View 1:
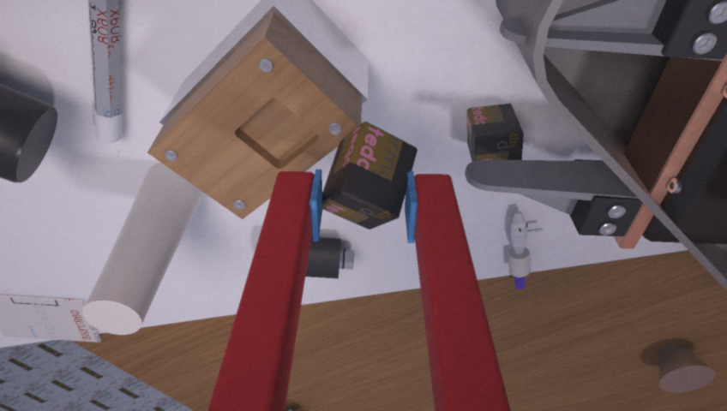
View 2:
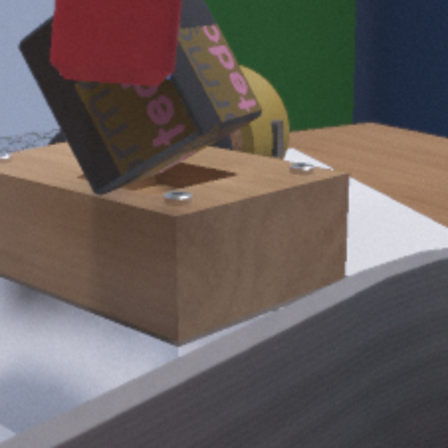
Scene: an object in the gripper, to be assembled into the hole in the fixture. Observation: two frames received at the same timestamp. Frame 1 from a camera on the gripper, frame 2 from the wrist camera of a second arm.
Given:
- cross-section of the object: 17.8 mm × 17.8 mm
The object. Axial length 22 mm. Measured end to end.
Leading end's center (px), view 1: (378, 144)
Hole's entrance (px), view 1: (276, 135)
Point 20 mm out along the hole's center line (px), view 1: (266, 175)
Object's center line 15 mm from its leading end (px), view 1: (363, 190)
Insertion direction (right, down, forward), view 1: [0.01, -0.66, 0.75]
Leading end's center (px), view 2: (182, 154)
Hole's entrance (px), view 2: (156, 175)
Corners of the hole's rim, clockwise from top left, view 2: (72, 176), (160, 158), (242, 174), (152, 195)
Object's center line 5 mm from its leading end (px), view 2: (163, 119)
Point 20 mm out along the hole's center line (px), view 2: (154, 50)
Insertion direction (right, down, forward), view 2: [0.00, 0.92, 0.39]
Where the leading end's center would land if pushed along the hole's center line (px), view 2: (183, 226)
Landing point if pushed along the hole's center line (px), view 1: (377, 126)
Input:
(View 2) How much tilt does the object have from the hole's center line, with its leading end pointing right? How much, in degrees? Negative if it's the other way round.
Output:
26
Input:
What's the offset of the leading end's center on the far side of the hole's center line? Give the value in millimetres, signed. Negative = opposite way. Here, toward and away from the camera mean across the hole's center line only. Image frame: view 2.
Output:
-30.9
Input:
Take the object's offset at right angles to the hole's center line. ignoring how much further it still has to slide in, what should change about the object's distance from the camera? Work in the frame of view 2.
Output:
make it farther
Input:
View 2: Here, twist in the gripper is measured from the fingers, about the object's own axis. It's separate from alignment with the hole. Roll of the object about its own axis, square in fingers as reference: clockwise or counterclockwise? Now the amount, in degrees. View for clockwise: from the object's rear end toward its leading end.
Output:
26° clockwise
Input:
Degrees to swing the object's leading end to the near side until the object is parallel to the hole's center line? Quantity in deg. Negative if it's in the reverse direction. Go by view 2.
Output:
-17
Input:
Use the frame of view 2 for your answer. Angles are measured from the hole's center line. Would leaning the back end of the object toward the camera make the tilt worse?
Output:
No
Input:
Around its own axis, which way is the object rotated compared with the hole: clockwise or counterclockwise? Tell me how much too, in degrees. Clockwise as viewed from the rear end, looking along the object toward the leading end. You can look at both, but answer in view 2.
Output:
18° counterclockwise
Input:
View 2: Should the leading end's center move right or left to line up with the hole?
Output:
Left
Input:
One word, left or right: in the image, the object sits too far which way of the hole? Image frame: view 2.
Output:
right
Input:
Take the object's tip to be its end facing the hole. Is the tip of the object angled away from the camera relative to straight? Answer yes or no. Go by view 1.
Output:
no
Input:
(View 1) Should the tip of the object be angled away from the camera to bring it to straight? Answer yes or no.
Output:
yes
